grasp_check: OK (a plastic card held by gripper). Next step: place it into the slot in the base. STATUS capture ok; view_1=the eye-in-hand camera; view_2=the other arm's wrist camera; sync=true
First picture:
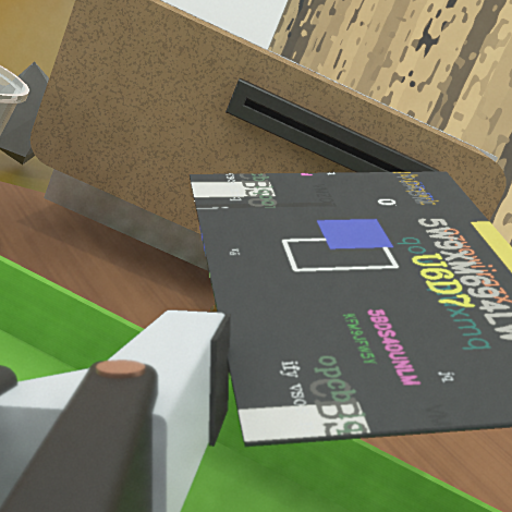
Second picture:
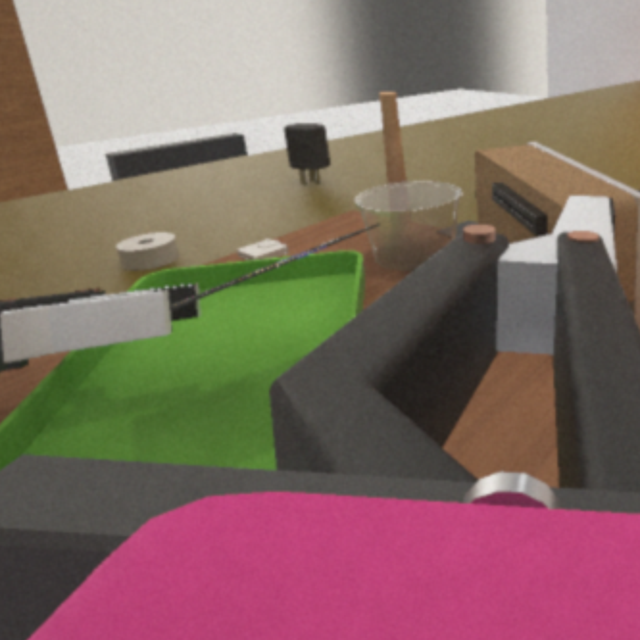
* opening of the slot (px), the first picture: [333, 142]
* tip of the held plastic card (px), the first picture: [321, 174]
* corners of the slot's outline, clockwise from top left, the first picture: [248, 99], [419, 178], [416, 184], [245, 105]
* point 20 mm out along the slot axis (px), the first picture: [330, 149]
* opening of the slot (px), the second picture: [511, 207]
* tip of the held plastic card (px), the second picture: [358, 231]
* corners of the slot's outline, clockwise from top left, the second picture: [494, 192], [531, 222], [531, 225], [494, 195]
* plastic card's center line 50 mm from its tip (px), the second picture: [243, 278]
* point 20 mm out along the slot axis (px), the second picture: [473, 213]
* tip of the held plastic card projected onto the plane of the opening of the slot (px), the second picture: [511, 208]
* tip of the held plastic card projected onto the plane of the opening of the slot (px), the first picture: [332, 143]
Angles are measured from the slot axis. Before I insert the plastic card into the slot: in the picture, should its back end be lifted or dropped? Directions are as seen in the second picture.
Lifted
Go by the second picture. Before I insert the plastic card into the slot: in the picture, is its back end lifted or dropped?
Dropped
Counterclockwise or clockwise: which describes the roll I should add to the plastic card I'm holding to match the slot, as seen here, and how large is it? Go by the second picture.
Clockwise, 21°.
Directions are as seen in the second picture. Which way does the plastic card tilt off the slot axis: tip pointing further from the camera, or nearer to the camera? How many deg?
further, 16 degrees
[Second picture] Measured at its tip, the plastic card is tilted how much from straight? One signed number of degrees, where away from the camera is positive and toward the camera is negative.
+16°
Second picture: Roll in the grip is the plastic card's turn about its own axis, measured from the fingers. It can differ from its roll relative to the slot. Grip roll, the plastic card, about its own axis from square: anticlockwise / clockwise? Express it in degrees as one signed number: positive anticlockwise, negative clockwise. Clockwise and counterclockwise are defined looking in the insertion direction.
-2
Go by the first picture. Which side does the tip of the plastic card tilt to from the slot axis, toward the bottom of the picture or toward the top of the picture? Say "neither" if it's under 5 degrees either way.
up
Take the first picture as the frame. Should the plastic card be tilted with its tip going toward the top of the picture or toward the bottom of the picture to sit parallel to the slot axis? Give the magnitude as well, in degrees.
down, 15 degrees
